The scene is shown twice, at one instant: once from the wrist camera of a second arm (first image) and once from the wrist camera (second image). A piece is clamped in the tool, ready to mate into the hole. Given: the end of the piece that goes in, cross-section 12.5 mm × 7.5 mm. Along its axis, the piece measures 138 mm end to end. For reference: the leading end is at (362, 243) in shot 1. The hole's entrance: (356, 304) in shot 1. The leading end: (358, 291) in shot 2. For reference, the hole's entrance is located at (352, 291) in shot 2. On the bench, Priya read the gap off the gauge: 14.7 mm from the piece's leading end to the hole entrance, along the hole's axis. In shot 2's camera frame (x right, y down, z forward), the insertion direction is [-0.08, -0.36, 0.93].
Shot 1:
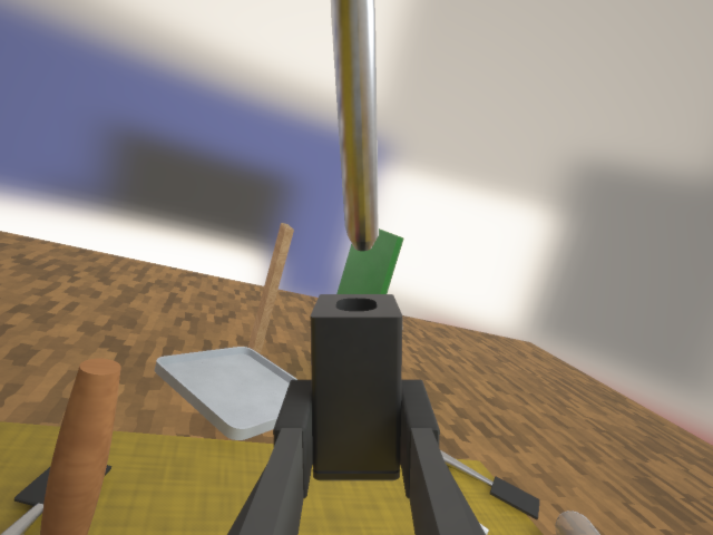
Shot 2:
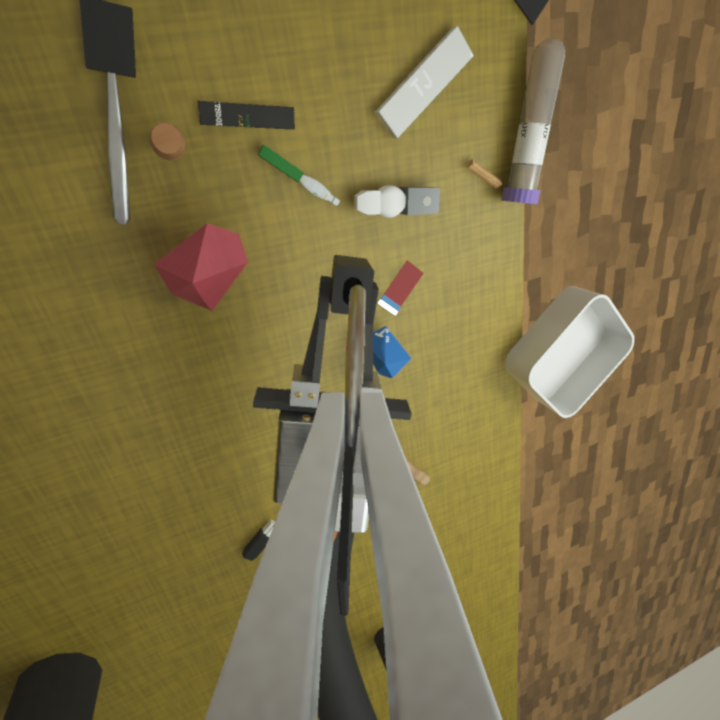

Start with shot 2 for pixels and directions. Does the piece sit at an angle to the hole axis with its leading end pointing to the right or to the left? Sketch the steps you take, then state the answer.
Leading end at (358, 291)
50 mm back along its center line: (354, 365)
If it were straight, that would be at (368, 319)
The difference has a component of 12.5 px to the left
At about 2.51 px/mm, that's 12.5 / 2.51 = 5.0 mm
Its rear end leans asin(5.0 / 50) = 6° that way, so its leading end points to the right
=> Right

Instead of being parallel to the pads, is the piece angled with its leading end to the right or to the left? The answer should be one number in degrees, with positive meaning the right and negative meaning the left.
2

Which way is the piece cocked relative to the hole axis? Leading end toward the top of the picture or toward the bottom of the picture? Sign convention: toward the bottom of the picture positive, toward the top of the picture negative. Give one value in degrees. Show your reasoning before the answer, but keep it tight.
Leading end at (358, 291)
50 mm back along its center line: (354, 365)
If it were straight, that would be at (368, 319)
The difference has a component of 50.0 px toward the bottom of the picture
At about 2.38 px/mm, that's 50.0 / 2.38 = 21.0 mm
Its rear end leans asin(21.0 / 50) = 25° that way, so its leading end points toward the top of the picture
=> -25
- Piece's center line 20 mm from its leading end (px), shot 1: (358, 166)
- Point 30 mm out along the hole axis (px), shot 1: (356, 180)
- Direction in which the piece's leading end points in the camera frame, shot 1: [0.04, 0.84, 0.55]
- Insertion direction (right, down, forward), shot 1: [0.00, 0.99, 0.14]
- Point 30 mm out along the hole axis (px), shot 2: (356, 305)
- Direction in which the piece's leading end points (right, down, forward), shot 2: [0.03, -0.72, 0.69]
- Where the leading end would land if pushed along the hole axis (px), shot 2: (355, 285)
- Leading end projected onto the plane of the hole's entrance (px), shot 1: (361, 301)

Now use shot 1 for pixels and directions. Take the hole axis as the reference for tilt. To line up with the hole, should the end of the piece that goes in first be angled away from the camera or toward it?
toward

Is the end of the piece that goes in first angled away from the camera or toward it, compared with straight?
away
